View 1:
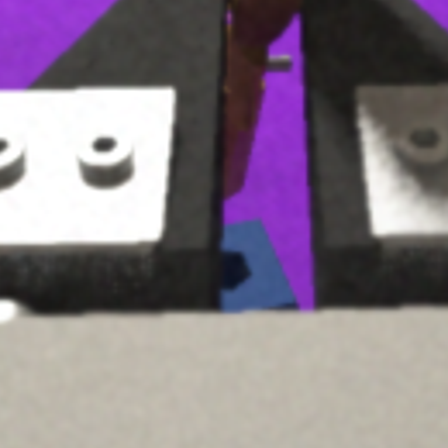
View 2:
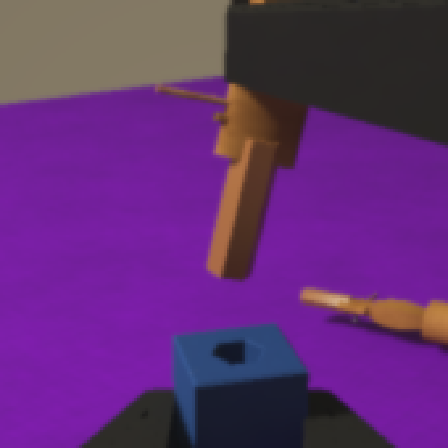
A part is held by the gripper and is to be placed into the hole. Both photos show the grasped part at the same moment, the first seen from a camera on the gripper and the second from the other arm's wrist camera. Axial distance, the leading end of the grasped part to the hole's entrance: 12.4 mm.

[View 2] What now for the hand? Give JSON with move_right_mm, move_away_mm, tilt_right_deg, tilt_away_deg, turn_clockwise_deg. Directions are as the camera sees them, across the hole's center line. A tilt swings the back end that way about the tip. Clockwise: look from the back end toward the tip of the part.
{"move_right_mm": 1.4, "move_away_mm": 0.9, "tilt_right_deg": -13, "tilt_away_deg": -7, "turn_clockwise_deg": -5}
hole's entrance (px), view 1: (223, 269)
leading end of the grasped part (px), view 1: (218, 181)
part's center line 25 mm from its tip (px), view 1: (248, 38)
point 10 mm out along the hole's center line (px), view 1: (225, 205)
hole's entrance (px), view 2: (238, 351)
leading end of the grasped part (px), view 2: (228, 273)
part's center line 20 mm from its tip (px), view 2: (262, 128)
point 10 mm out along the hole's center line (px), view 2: (238, 286)
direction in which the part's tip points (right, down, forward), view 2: [-0.22, 0.93, 0.28]
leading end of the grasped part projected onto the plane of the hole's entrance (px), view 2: (228, 354)
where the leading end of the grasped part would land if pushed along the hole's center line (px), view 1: (216, 261)

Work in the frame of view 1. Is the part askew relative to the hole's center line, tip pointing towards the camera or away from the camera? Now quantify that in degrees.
away, 12°

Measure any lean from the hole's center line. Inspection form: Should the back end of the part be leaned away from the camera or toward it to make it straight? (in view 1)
The back end should be leaned 12° away from the camera.
